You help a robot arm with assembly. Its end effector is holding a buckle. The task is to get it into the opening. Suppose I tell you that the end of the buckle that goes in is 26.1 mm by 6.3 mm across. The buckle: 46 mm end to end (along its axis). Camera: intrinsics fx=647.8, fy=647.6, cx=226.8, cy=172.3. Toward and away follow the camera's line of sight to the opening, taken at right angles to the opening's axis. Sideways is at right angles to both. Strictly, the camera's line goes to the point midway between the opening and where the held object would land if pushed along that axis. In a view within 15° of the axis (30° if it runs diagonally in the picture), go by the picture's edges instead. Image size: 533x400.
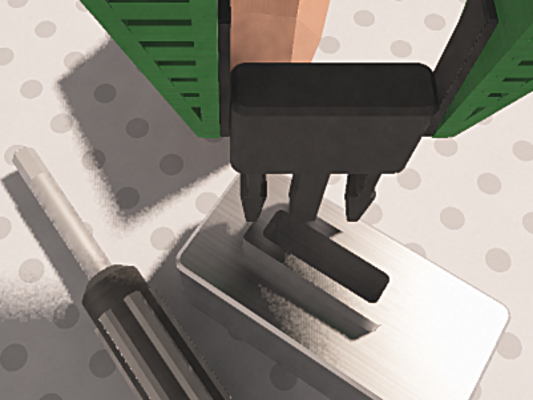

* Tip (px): (301, 207)
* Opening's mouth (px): (325, 255)
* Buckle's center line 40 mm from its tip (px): (328, 107)
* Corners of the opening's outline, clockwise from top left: (279, 207), (392, 276), (375, 306), (260, 234)
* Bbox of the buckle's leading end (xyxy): [245, 193, 359, 221]
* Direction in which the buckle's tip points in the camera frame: [0.00, 0.43, 0.90]
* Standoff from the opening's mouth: 2.9 mm
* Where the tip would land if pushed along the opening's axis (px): (300, 212)
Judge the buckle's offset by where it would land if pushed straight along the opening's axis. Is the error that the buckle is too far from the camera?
Yes
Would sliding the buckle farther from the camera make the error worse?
Yes
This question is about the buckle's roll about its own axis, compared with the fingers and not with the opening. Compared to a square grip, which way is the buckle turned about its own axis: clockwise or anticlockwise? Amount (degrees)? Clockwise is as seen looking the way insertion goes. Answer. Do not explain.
0°
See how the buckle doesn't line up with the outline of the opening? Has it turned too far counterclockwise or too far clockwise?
counterclockwise
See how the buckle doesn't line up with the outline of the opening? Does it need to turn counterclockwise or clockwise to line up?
clockwise
